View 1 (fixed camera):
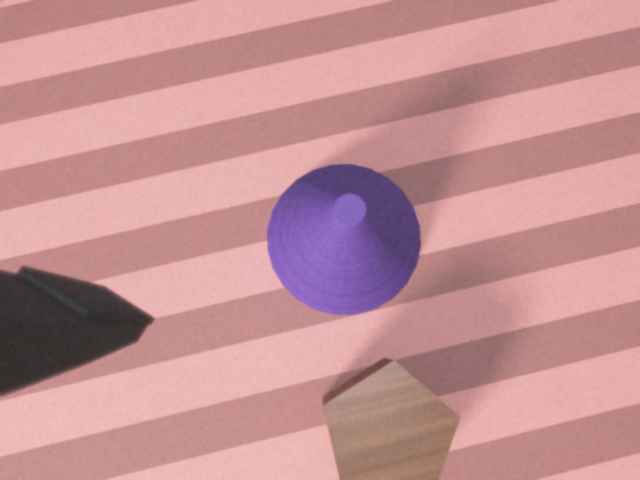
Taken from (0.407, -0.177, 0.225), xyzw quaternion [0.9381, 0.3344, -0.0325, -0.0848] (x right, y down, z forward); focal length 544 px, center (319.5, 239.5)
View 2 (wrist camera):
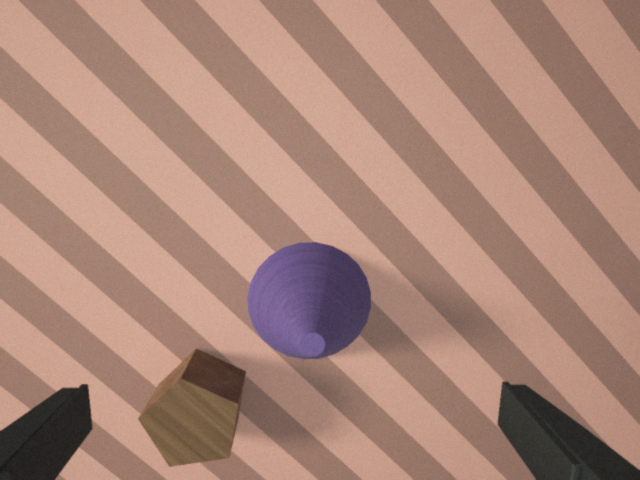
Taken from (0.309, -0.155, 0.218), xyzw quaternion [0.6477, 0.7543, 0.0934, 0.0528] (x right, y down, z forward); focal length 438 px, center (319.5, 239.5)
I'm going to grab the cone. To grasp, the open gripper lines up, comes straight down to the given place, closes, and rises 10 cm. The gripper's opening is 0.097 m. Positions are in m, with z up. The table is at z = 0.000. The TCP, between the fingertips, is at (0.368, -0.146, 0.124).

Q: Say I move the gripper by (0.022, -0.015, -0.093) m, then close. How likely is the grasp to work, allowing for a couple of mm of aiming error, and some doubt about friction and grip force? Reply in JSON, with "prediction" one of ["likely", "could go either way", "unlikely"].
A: {"prediction": "could go either way"}
